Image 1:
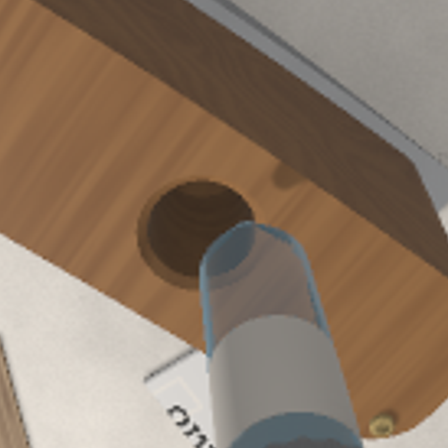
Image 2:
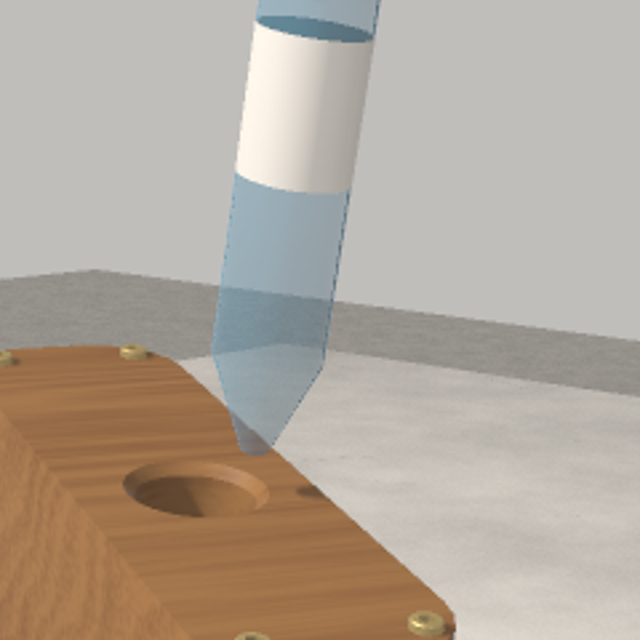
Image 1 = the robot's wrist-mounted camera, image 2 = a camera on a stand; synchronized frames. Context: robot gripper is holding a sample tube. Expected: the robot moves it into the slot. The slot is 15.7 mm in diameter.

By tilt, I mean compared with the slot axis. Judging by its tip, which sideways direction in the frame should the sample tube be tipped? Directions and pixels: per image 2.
Right
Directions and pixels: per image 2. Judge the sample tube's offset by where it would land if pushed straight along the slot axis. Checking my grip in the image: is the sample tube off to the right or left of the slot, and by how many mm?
Right, 7 mm
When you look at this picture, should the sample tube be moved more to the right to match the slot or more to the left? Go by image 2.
left
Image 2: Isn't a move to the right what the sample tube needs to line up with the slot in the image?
No
